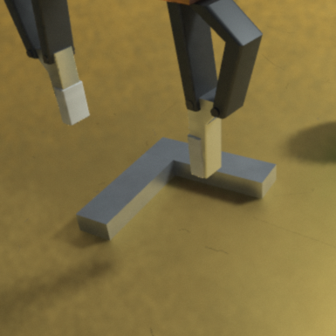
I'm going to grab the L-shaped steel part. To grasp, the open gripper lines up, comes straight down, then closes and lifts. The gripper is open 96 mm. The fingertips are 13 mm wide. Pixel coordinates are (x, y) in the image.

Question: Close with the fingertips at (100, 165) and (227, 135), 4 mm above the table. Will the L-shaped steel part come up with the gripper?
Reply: No
